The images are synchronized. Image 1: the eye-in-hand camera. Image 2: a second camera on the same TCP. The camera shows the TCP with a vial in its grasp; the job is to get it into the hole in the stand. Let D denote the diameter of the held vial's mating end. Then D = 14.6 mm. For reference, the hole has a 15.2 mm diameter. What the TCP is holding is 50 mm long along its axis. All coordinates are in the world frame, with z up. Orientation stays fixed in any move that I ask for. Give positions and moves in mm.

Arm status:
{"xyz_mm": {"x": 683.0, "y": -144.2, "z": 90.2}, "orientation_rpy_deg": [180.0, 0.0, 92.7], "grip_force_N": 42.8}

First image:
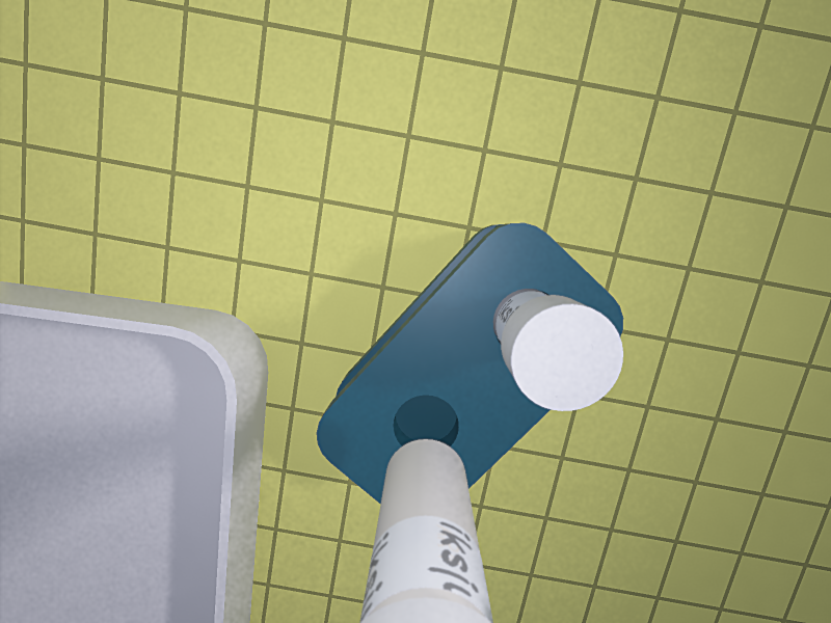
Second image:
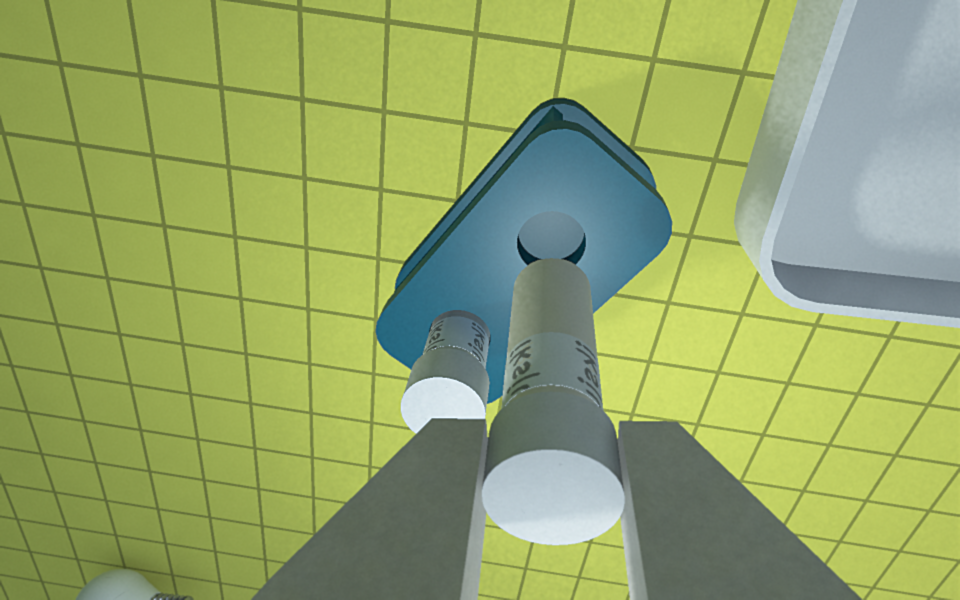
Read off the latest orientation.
[180.0, 0.0, 92.7]
